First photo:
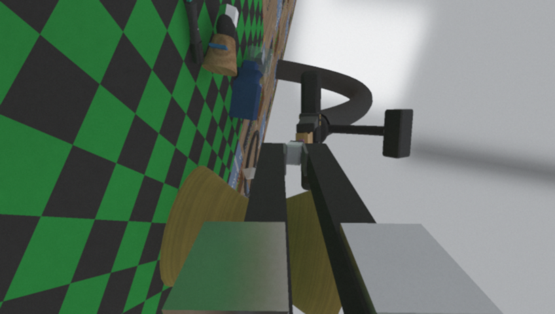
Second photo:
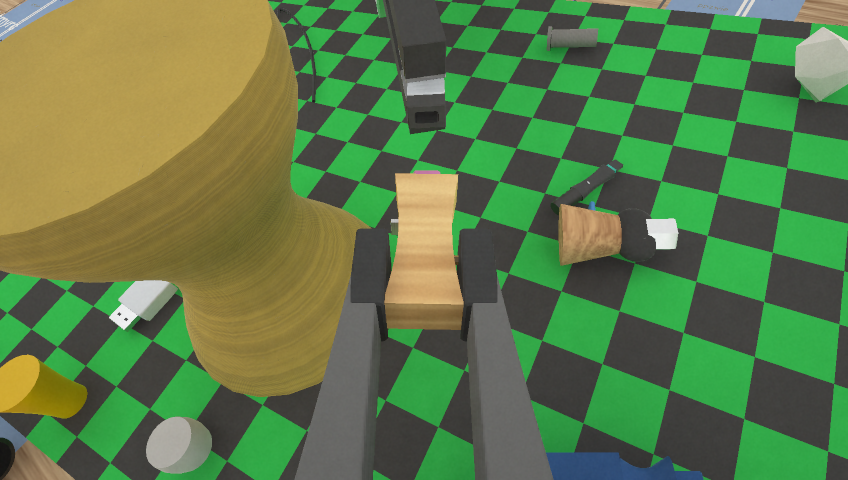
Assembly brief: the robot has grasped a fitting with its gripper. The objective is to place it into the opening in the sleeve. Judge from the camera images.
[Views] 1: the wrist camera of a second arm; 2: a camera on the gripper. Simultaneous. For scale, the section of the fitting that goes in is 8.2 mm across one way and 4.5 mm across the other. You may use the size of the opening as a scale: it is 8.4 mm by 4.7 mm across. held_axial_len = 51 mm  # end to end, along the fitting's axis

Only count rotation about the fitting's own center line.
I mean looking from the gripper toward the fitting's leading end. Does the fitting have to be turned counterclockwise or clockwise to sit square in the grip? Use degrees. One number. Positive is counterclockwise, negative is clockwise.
0

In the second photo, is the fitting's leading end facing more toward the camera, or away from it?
Away
